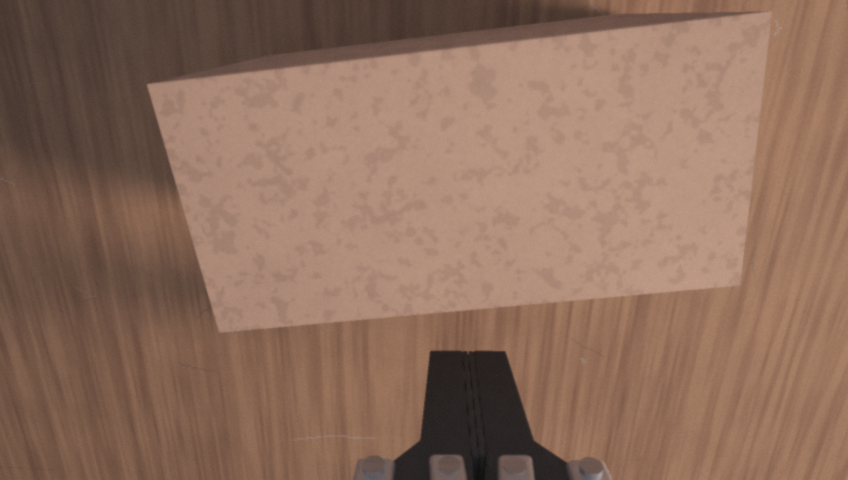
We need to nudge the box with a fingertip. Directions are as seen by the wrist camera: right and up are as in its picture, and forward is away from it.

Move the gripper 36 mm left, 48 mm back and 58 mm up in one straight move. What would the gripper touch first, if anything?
The box

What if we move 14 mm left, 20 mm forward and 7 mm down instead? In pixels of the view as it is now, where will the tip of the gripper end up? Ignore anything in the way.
(418, 382)

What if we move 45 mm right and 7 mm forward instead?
(616, 370)

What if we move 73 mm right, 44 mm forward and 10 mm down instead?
(659, 374)
